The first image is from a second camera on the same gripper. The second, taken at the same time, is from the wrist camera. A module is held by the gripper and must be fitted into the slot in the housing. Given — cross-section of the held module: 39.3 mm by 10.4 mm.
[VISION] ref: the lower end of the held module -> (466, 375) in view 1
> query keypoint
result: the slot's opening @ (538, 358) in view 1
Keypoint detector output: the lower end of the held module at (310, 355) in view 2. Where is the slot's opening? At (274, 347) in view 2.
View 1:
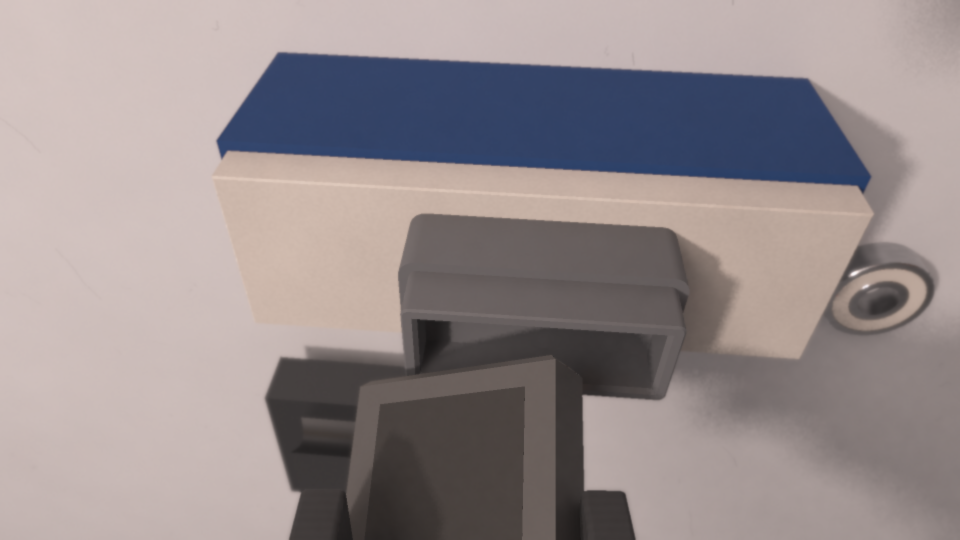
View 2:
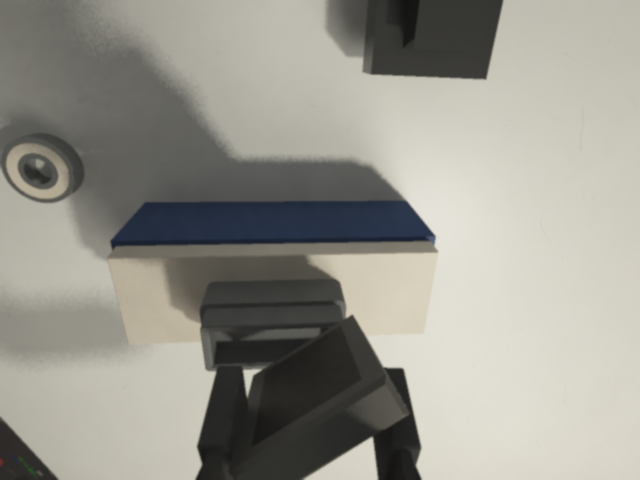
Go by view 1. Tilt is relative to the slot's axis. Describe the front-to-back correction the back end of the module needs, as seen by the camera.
Leaning toward the camera
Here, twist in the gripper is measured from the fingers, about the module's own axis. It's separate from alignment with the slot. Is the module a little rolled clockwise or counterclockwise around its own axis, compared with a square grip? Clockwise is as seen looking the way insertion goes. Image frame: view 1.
Counterclockwise
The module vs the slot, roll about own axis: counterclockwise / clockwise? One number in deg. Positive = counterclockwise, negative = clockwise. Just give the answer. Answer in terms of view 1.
31
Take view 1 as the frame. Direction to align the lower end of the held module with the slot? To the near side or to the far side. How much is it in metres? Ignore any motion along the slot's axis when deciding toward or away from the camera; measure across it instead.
Near side, 0.0002 m
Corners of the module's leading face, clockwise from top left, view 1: (370, 381), (551, 354), (572, 369), (396, 392)
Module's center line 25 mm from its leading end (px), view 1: (457, 527)
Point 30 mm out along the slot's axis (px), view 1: (536, 513)
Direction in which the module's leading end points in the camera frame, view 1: [0.05, -0.90, 0.44]
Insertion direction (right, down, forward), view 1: [0.07, -0.66, 0.74]
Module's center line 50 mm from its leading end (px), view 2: (320, 443)
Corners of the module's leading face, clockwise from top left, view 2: (258, 374), (350, 317), (362, 337), (270, 393)
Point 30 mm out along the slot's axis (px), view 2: (271, 421)
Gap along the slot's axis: 0.0049 m
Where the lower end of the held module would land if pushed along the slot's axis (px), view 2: (309, 345)
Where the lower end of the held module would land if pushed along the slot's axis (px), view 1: (468, 354)
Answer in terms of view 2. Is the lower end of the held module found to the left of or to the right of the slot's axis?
Right
